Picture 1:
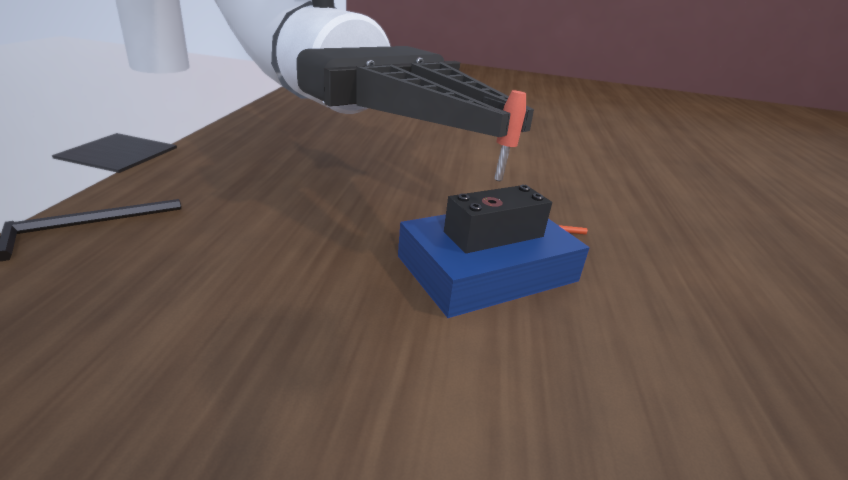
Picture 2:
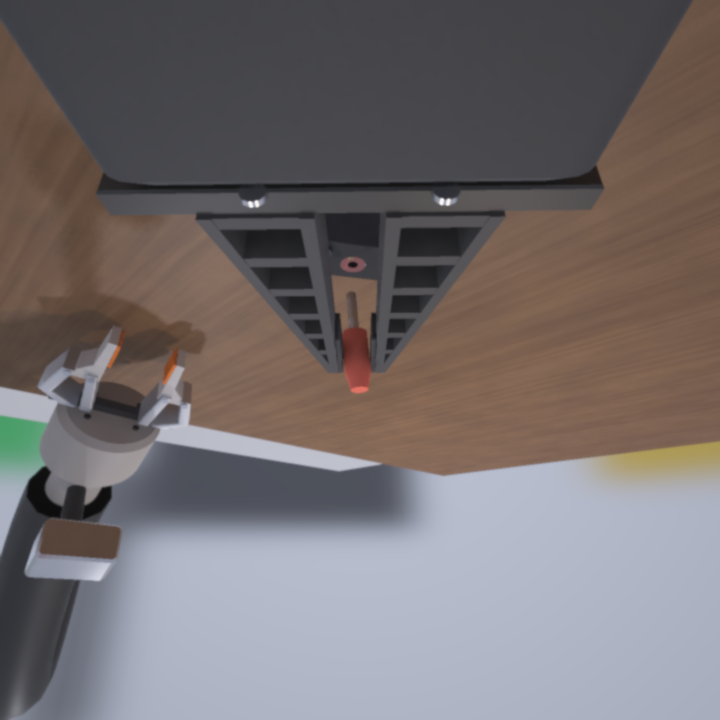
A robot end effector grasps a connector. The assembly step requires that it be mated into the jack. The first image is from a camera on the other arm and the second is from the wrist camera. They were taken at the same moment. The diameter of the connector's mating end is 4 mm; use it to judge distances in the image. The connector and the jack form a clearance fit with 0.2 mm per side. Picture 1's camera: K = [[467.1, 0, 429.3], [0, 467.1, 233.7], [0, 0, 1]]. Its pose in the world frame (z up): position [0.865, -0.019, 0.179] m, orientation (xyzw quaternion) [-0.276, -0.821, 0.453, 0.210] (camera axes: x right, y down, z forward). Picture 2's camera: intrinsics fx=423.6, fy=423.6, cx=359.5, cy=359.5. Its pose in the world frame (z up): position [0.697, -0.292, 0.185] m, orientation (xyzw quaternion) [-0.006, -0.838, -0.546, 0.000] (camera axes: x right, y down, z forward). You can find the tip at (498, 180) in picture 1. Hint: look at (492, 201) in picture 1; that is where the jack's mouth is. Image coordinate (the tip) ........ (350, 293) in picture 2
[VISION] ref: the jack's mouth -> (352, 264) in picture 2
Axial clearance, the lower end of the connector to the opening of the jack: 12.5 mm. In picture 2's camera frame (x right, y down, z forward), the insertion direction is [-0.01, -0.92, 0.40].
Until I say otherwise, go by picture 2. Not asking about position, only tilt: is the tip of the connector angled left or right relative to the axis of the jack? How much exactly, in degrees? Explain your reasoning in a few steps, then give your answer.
Tip at (350, 293)
30 mm back along its center line: (357, 361)
If it were straight, that would be at (350, 362)
The difference has a component of 6.2 px right
At about 2.7 px/mm, that's 6.2 / 2.7 = 2.3 mm
Its tail end leans asin(2.3 / 30) = 4° that way, so its tip points left
Final answer: 4° left
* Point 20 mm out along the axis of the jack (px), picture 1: (499, 163)
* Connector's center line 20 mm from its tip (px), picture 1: (507, 139)
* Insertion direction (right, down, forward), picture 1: [-0.10, 0.86, 0.50]
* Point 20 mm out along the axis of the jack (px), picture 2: (352, 307)
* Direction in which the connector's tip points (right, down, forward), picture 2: [-0.08, -0.91, 0.40]
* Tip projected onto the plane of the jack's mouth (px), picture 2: (351, 267)
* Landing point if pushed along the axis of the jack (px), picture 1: (493, 203)
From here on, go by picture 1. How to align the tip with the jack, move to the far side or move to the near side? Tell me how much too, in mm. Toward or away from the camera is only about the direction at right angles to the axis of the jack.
1.8 mm to the far side
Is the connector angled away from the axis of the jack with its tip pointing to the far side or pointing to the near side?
Near side
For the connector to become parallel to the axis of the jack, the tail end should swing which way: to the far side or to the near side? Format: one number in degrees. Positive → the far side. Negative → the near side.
-4
